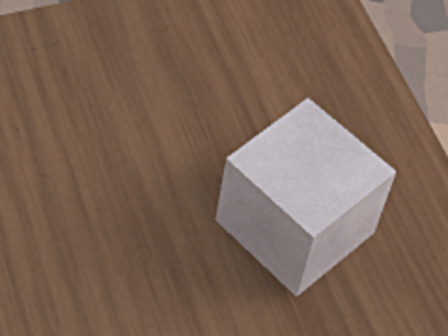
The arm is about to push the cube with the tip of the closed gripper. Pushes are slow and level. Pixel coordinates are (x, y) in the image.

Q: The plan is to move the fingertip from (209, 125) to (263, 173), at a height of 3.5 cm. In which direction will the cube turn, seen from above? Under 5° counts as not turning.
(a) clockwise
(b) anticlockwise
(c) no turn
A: b
